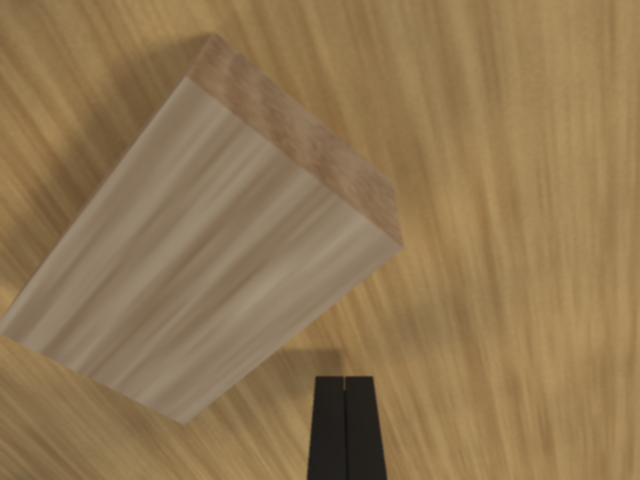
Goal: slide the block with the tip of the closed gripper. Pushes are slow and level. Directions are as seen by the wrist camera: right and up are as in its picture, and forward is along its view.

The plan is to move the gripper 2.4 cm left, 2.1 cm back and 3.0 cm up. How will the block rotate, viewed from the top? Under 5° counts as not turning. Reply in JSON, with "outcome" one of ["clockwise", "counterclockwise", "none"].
{"outcome": "none"}
